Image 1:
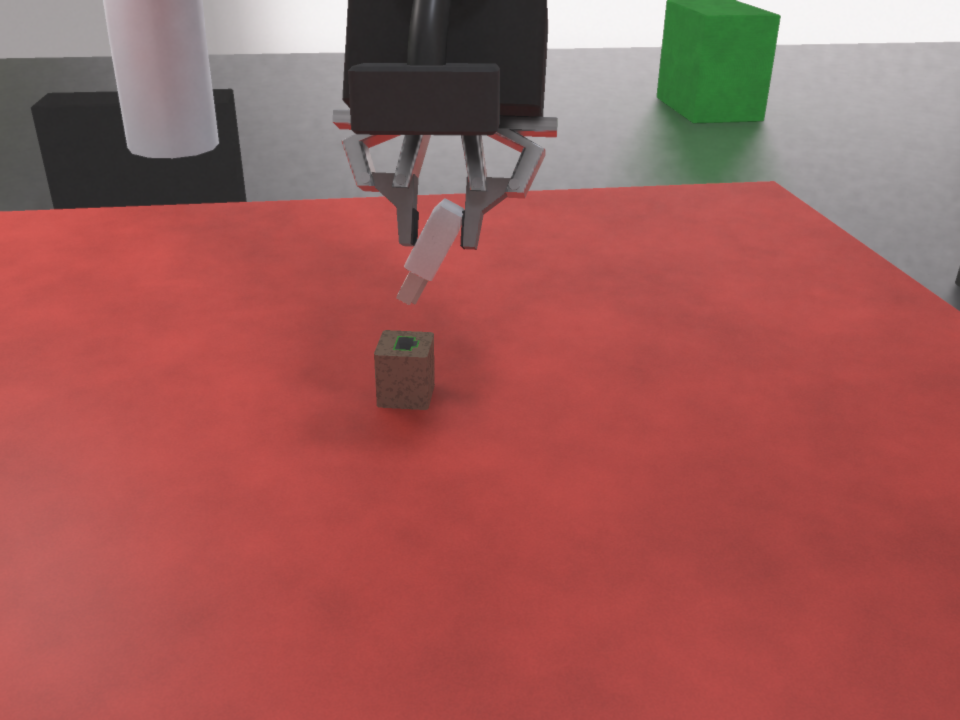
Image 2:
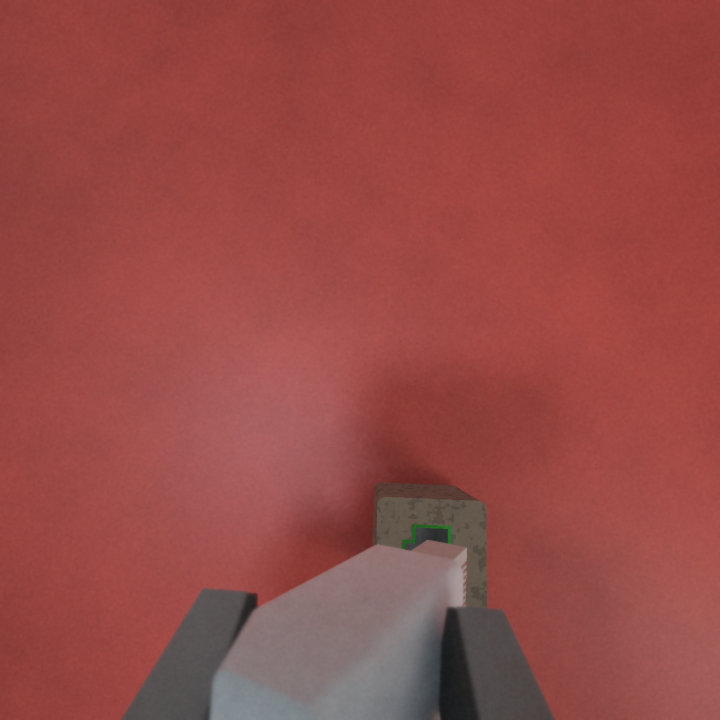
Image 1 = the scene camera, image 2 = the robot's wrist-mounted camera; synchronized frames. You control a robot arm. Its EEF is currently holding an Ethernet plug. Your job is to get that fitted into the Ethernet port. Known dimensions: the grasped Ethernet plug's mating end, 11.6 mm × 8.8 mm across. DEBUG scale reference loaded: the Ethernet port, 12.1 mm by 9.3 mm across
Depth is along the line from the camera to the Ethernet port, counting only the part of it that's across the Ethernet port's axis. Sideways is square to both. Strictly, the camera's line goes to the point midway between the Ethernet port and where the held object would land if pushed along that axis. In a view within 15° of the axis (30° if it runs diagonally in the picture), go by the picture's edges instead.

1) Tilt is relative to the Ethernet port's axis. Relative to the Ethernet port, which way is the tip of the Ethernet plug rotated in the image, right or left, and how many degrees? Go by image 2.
Right, 23.5 degrees
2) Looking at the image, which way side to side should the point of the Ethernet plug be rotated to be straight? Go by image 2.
Left
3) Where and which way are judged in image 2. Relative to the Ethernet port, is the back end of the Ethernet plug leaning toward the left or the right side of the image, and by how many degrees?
Toward the left side, 23.5 degrees
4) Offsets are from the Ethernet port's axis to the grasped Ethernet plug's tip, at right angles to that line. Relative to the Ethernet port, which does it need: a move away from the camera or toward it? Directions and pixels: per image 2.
away
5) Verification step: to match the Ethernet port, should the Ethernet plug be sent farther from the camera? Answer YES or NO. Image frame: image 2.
YES
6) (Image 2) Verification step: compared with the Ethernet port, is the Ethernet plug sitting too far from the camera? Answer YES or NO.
NO
